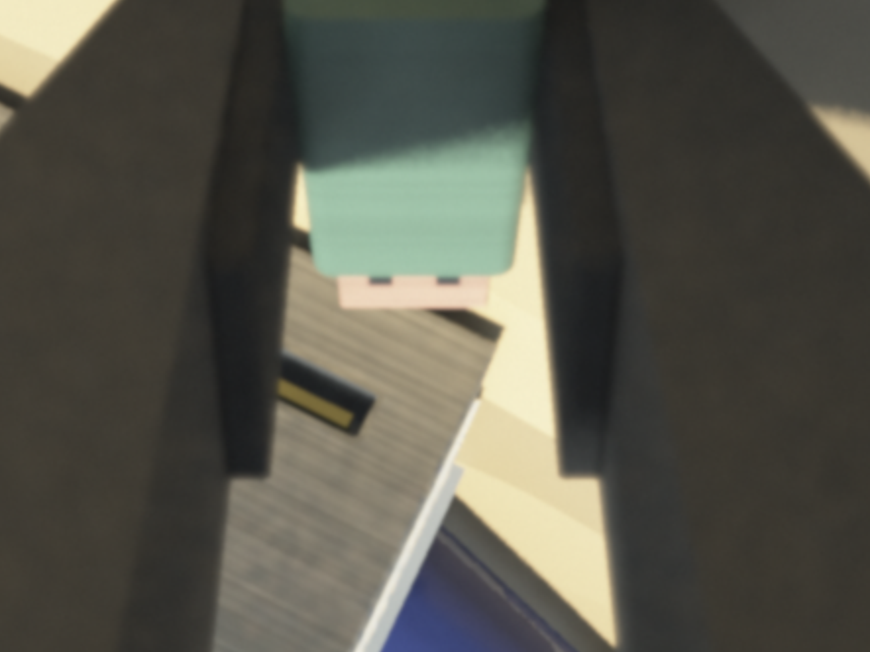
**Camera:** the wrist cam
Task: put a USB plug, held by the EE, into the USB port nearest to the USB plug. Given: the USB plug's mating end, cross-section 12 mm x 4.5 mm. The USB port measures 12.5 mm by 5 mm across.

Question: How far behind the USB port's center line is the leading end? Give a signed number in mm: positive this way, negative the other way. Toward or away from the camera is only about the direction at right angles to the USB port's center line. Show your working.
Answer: Leading end at [414, 282], USB port at [310, 389]
Gap along the axis ≈ 30.1 mm
Pushed straight in, it lands at [387, 390]
Its miss has a component of 12.3 px away from the viewer
Scale that way ≈ 9.82 px/mm
Offset = 12.3 / 9.82 = 1.3 mm
Answer: 1.3
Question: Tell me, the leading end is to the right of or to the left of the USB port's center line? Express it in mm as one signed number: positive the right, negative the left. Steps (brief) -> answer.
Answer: Leading end at [414, 282], USB port at [310, 389]
Gap along the axis ≈ 30.1 mm
Pushed straight in, it lands at [387, 390]
Its miss has a component of 75.8 px to the right
Scale that way ≈ 10.15 px/mm
Offset = 75.8 / 10.15 = 7.5 mm
Answer: 7.5
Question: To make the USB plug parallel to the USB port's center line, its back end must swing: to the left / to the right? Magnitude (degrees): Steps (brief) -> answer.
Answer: Leading end at [414, 282]
30 mm back along its center line: [414, 103]
If it were straight, that would be at [454, 121]
The difference has a component of 42.8 px to the left
At about 15.22 px/mm, that's 42.8 / 15.22 = 2.8 mm
Its back end leans asin(2.8 / 30) = 5° that way, so its leading end points to the right
Answer: Right, 5°
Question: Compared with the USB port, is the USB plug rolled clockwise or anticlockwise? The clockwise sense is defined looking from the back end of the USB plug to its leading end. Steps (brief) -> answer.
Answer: Across its leading end, its midline runs from [341, 282] to [487, 282]
Matched to the USB port, that would run from [348, 254] to [480, 312]
So it's rolled about 25° anticlockwise
Answer: Anticlockwise
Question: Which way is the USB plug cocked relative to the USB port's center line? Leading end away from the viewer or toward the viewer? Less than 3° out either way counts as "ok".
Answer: ok
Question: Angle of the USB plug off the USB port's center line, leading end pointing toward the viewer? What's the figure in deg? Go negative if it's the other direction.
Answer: 2
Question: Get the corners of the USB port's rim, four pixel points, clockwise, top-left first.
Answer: [266, 340], [378, 395], [356, 439], [242, 383]
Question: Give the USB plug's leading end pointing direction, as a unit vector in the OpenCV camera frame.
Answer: [0.00, 0.47, 0.88]
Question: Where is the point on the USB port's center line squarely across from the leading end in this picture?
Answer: [322, 281]
